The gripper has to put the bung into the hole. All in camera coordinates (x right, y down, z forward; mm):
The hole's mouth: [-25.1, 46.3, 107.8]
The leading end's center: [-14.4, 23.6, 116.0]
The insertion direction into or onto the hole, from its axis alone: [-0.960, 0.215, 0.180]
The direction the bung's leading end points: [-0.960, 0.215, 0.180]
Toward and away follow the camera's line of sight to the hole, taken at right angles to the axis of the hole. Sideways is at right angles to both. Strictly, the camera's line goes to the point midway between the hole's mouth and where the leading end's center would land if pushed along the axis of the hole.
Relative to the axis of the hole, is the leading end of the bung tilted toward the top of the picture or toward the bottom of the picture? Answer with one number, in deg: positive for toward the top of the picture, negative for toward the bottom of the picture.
0

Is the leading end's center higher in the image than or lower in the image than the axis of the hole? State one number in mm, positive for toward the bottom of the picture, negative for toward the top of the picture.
-22.0

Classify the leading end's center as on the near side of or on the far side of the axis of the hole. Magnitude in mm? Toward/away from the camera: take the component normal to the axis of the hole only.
5.0 mm to the far side
